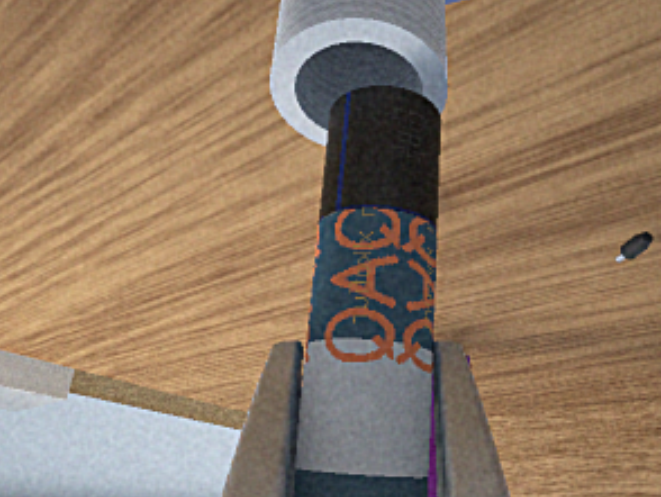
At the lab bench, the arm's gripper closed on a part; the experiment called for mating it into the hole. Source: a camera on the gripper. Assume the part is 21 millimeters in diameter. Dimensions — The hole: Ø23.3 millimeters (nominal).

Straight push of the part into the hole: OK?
No. Tilt the part's tail end 8° nearer to the camera, pivoting on its tip. Shift the part 5 mm to the left and 4 mm nearer to the camera. Then push it straight in.
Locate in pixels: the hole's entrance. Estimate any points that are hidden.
[359, 95]
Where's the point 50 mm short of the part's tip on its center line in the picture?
[366, 387]
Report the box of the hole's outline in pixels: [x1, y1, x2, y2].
[294, 41, 422, 137]
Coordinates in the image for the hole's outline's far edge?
[358, 137]
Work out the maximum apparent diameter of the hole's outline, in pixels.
128 px
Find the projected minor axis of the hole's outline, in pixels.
96 px
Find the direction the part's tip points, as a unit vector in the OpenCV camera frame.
[0.06, -0.96, 0.28]
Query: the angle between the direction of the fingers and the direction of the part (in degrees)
14°
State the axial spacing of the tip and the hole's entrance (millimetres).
2 mm
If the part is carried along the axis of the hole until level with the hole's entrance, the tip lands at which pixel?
[385, 113]
